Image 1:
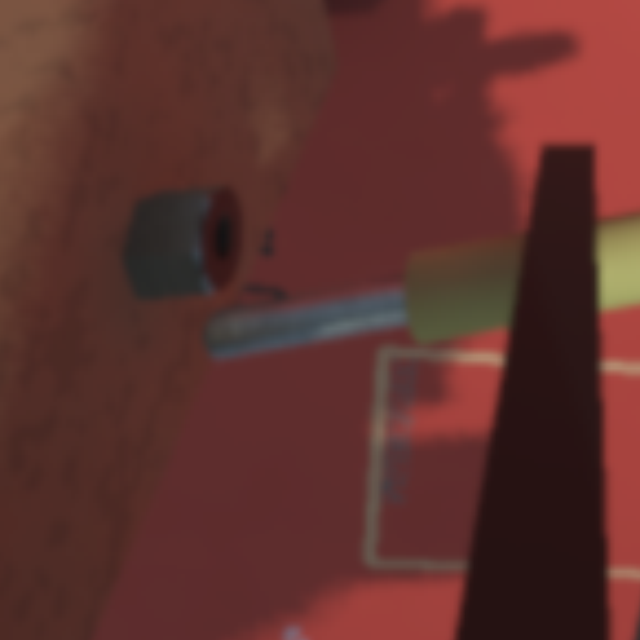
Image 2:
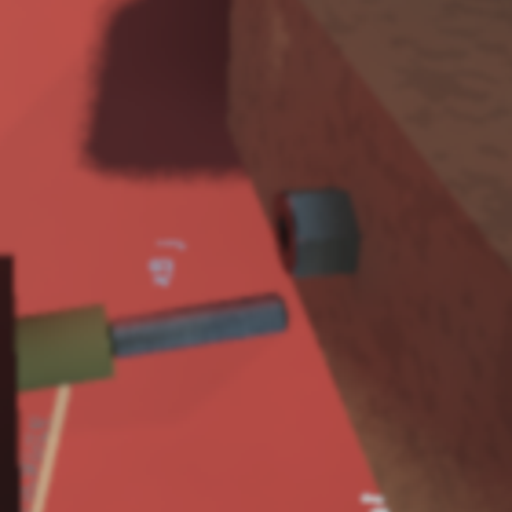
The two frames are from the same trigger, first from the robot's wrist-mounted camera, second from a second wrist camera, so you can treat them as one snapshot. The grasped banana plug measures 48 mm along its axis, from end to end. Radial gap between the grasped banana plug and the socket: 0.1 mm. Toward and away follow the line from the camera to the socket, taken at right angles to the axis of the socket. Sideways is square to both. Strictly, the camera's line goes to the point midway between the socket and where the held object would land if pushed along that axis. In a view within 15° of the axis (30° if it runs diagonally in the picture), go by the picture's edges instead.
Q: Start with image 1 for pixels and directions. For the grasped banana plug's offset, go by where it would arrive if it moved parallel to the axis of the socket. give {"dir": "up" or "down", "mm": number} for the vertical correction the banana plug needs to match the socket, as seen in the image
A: {"dir": "up", "mm": 8.1}

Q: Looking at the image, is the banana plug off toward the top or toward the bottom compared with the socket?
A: It's off toward the bottom of the image.

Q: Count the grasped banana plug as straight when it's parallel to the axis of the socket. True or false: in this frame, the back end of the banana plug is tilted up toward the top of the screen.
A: True

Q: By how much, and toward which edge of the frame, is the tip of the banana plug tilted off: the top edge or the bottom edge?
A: 5° toward the bottom edge

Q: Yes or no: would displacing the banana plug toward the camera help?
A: No

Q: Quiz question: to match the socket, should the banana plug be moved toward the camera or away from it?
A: Away from it

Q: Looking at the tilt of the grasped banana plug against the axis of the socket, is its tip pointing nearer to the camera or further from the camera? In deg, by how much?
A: further, 5 deg

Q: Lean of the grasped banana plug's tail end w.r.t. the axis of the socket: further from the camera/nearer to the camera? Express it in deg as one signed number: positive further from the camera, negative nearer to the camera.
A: -5
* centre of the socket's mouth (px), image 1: (223, 238)
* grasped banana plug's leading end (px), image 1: (211, 335)
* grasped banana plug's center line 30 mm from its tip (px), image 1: (557, 271)
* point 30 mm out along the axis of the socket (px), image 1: (535, 211)
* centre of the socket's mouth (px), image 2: (284, 233)
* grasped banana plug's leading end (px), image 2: (285, 311)
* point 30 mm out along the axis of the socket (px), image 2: (20, 252)
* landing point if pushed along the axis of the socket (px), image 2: (316, 308)
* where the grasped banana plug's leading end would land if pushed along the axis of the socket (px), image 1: (174, 338)
